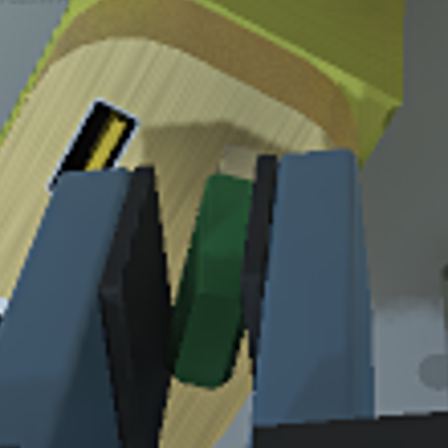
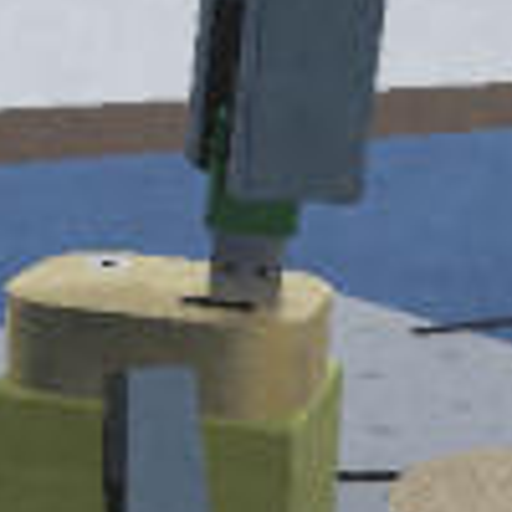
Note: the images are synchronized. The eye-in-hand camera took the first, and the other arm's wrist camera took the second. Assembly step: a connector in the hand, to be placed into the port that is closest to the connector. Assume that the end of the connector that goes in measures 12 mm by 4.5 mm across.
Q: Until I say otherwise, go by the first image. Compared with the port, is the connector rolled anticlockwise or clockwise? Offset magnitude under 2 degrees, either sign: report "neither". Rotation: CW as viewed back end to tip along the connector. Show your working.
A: Across its tip, its midline runs from [212, 189] to [251, 199]
Matched to the port, that would run from [214, 185] to [249, 203]
So it's rolled about 14° anticlockwise
Answer: anticlockwise
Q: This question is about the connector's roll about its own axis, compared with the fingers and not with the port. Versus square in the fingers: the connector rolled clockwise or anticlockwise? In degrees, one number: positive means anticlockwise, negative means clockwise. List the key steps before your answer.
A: Across its tip, its midline runs from [212, 189] to [251, 199]
Square in the fingers, that would run from [212, 196] to [251, 192]
So it's rolled about 20° clockwise
Answer: -20
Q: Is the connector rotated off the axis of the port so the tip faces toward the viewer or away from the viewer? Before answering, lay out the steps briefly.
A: Tip at [231, 194]
30 mm back along its center line: [212, 315]
If it were straight, that would be at [202, 330]
The difference has a component of 16.2 px toward the viewer
At about 9.0 px/mm, that's 16.2 / 9.0 = 1.8 mm
Its back end leans asin(1.8 / 30) = 3° that way, so its tip points away from the viewer
Answer: away
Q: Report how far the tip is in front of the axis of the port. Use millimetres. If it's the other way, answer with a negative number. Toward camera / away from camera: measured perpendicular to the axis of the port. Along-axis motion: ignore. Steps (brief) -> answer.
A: The first image: tip at [231, 194], port at [233, 226]
The second image: tip at [242, 300], port at [216, 303]
Let g be the gap along the axis, d the offset away from the first image's camera, and s the offset to the right in the first image
s ≈ -1.0 mm
In the first image it looks -3.5 mm out along the axis: 0.46 g + 0.89 d = -3.5
In the second image it looks 0.8 mm out along the axis: 0.96 g - 0.01 d - 0.26 s = 0.8
Solving: g = 0.5 mm, d = -4.2 mm
Answer: +4.2
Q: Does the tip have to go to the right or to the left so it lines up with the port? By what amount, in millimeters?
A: right, 1.0 mm
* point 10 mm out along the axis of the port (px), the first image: [225, 268]
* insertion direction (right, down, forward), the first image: [0.03, -0.35, 0.94]
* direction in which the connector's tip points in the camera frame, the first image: [0.00, -0.30, 0.95]
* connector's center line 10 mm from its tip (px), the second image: [248, 242]
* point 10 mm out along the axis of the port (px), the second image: [219, 245]
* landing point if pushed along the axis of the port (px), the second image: [242, 303]
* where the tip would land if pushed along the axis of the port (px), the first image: [232, 192]
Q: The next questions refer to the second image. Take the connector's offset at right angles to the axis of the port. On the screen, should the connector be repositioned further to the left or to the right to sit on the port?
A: It should be repositioned further to the left.
